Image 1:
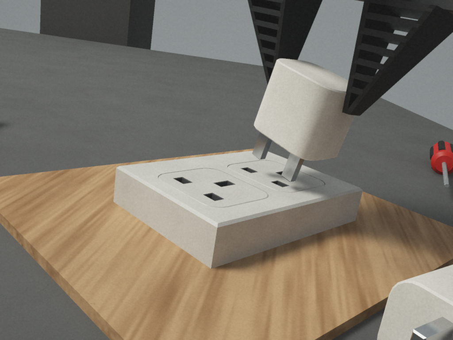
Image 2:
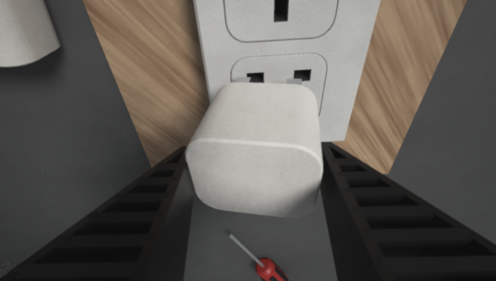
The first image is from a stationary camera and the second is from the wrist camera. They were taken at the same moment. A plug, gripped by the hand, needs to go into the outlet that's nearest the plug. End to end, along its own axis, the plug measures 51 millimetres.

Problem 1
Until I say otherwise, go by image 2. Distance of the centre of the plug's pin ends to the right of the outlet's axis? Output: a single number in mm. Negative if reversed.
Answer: -5.0

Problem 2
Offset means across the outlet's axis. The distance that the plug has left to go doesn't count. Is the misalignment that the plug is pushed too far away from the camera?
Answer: No

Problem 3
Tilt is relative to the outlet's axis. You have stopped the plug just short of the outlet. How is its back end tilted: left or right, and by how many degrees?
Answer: Left, 12.1°

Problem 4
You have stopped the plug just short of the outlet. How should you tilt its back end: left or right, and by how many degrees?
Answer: Right, 12.1°

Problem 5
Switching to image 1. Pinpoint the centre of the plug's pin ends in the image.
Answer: (284, 166)

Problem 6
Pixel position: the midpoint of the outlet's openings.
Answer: (276, 174)

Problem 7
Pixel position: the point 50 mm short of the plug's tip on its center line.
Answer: (320, 76)

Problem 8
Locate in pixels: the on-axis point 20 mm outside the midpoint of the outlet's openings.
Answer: (282, 138)

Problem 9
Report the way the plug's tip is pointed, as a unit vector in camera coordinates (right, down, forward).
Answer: [-0.30, 0.86, 0.43]

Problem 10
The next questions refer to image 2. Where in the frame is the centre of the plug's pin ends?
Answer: (268, 100)

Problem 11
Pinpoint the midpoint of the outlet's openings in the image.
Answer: (278, 95)

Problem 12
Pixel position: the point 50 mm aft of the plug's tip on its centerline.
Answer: (252, 182)

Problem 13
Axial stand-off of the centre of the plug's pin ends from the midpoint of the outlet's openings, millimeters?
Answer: 6.9 mm

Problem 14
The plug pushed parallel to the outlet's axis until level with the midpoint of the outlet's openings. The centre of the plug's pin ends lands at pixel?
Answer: (266, 93)

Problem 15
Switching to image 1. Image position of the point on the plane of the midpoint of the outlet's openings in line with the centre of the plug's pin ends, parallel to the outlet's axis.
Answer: (282, 178)

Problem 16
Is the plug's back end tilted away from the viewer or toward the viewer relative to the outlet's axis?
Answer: Toward

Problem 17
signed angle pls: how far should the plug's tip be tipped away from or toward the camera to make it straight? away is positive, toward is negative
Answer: -7.0°
